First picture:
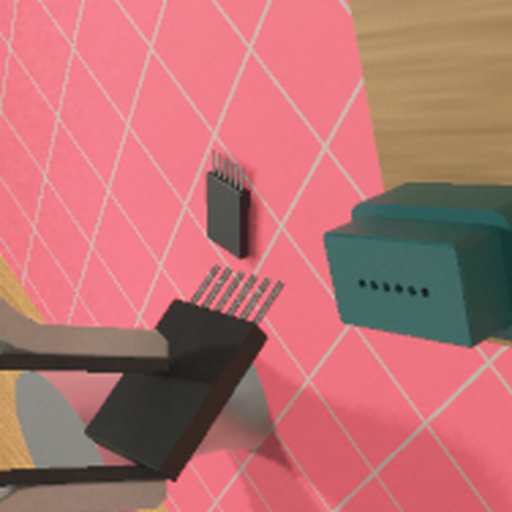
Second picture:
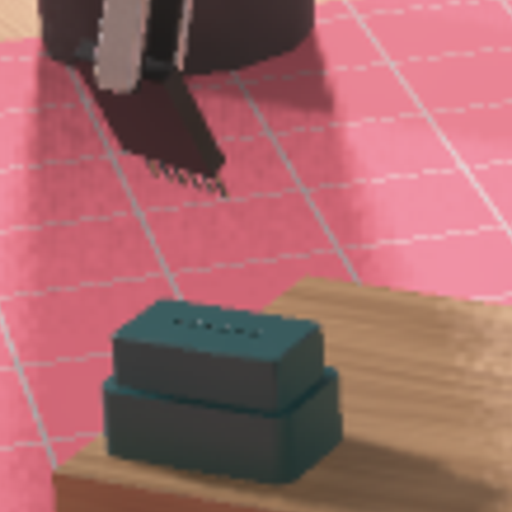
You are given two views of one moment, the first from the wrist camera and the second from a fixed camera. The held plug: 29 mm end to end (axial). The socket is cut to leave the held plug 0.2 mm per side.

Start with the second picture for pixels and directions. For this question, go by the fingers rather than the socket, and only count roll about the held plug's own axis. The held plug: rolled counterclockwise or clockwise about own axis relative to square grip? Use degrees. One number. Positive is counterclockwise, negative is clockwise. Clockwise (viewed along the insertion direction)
-29

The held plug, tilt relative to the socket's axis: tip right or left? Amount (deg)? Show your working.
Tip at (190, 186)
20 mm back along its center line: (145, 101)
If it were straight, that would be at (181, 56)
The difference has a component of 38.9 px left
At about 7.1 px/mm, that's 38.9 / 7.1 = 5.5 mm
Its rear end leans asin(5.5 / 20) = 16° that way, so its tip points right
=> Right, 16 deg

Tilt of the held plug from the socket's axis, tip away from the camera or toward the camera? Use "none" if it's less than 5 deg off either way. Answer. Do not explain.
Away

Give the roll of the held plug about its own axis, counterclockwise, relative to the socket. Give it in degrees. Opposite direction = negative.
-9

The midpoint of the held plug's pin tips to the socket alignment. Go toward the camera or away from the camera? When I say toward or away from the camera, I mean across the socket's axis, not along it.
Toward

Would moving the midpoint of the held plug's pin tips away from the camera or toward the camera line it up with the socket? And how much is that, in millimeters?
Toward, 10.6 mm
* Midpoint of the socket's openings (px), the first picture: (392, 288)
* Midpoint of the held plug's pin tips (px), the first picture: (248, 274)
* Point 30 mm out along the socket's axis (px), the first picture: (222, 371)
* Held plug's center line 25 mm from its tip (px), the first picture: (146, 428)
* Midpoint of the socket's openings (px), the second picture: (216, 327)
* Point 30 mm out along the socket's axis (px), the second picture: (203, 132)
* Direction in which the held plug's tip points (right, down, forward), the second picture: [0.23, 0.65, 0.73]
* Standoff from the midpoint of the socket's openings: 17.9 mm
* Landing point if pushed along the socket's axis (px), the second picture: (198, 300)
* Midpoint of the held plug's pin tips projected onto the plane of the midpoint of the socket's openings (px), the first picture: (346, 231)
